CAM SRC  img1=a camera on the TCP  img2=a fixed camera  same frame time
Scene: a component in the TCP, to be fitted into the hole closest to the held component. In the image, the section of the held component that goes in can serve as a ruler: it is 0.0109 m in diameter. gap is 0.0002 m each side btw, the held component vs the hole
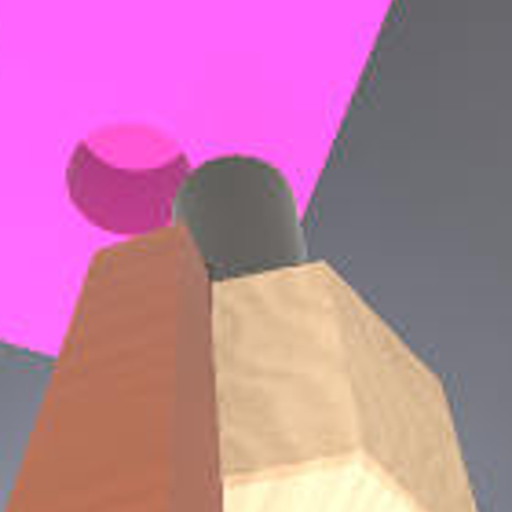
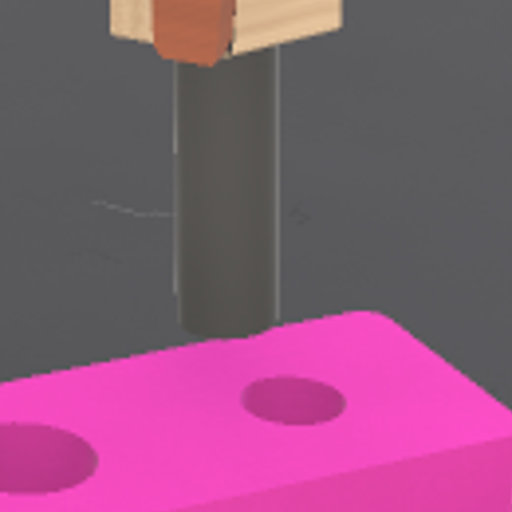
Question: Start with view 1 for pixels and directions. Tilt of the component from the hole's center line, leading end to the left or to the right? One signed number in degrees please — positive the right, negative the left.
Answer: -3

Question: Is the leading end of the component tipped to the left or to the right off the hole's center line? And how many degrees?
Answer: 3 degrees left

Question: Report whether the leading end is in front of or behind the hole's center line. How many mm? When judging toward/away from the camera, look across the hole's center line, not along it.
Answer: 0.9 mm in front

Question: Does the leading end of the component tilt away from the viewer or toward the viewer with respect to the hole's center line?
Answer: Away
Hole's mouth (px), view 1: (128, 180)
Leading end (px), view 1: (234, 212)
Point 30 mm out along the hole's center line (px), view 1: (110, 356)
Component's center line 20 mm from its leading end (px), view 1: (248, 319)
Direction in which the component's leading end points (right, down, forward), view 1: [-0.05, -0.50, 0.86]
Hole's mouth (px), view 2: (292, 400)
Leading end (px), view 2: (227, 317)
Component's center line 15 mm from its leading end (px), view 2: (226, 187)
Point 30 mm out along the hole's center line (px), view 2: (317, 138)
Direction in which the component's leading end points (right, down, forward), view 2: [0.07, 0.85, 0.53]
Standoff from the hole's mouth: 6.4 mm
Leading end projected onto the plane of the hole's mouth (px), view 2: (223, 371)
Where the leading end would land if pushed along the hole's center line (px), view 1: (235, 178)
